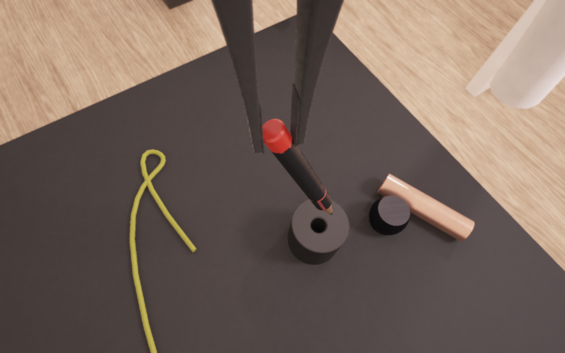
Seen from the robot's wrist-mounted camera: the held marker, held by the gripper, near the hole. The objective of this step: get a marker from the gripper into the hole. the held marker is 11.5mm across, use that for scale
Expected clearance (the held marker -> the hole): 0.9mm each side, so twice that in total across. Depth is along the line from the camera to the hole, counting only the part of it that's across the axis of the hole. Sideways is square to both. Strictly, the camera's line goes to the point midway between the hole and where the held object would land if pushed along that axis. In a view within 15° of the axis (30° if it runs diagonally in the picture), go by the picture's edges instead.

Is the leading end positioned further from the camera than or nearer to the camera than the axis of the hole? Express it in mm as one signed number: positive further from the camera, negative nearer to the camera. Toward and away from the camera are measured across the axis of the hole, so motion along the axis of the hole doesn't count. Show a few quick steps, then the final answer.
Leading end at (331, 214), hole at (318, 224)
Gap along the axis ≈ 55.8 mm
Pushed straight in, it lands at (319, 236)
Its miss has a component of 10.2 px nearer to the camera
Scale that way ≈ 1.13 px/mm
Offset = 10.2 / 1.13 = 9.0 mm
So: -9.0

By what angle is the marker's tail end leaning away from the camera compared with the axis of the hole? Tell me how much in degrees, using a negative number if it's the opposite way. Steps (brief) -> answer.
Leading end at (331, 214)
50 mm back along its center line: (311, 186)
If it were straight, that would be at (348, 183)
The difference has a component of 14.9 px nearer to the camera
At about 1.59 px/mm, that's 14.9 / 1.59 = 9.4 mm
Its tail end leans asin(9.4 / 50) = 11° that way, so its leading end points further from the camera
So: -11

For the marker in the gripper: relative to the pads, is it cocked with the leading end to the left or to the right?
Right
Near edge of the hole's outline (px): (315, 231)
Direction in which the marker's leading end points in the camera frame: [0.35, 0.40, 0.85]
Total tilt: 23°
